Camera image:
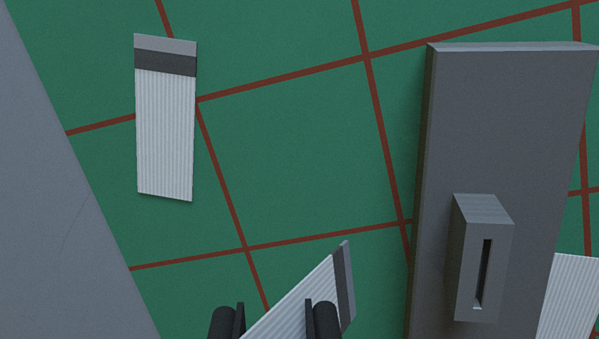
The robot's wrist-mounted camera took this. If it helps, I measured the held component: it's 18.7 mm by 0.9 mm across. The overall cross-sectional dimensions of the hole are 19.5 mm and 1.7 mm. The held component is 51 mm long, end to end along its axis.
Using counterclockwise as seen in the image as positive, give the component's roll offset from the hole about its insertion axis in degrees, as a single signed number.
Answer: 9

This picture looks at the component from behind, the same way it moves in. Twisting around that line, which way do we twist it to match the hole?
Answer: Clockwise.

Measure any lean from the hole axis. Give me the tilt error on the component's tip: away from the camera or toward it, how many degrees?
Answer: Away from the camera, 15°

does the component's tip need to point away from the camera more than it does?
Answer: no

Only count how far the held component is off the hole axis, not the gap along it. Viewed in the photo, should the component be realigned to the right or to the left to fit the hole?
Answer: Right

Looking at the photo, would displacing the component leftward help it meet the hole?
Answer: No

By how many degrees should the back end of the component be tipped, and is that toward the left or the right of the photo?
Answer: 15°, toward the right.
